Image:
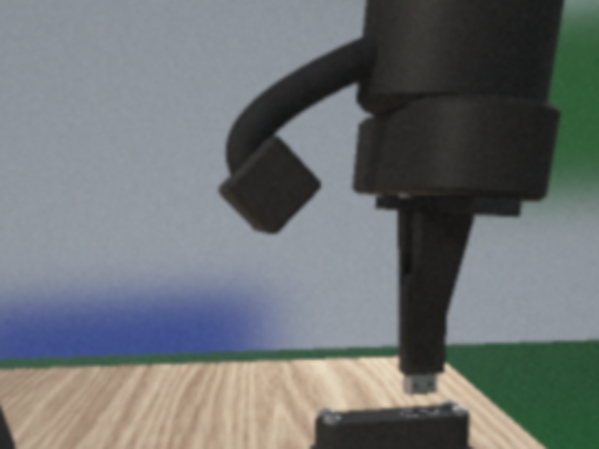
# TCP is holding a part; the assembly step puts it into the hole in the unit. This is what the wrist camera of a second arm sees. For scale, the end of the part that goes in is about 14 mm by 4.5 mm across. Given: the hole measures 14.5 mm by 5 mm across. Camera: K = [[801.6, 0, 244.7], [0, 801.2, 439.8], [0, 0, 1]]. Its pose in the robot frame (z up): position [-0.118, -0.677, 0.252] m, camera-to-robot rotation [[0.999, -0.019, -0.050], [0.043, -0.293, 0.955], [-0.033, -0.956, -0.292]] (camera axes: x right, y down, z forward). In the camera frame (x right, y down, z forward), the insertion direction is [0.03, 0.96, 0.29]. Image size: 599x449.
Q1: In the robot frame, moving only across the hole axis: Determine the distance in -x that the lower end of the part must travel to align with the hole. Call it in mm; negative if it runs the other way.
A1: 0.0
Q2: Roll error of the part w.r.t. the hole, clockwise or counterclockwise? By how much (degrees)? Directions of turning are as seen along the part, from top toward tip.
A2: Can't tell exactly from this view: probably between 5° clockwise and 25° counterclockwise. I'd look again from closer, or from another side.
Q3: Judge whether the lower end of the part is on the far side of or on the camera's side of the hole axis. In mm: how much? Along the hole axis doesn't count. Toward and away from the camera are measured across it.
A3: Unclear from this view: probably between 3.0 mm to the camera's side and 12.0 mm to the far side. A closer look or another angle would help.
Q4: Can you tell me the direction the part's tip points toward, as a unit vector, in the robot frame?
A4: [0.00, 0.00, -1.00]
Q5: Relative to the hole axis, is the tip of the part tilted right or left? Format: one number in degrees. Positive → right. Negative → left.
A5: 0
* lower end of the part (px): [420, 393]
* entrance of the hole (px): [420, 412]
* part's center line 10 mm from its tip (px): [421, 370]
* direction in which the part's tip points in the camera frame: [0.04, 0.95, 0.30]
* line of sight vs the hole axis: 75°
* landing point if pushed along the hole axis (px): [419, 412]
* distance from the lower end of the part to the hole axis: 0.2 mm
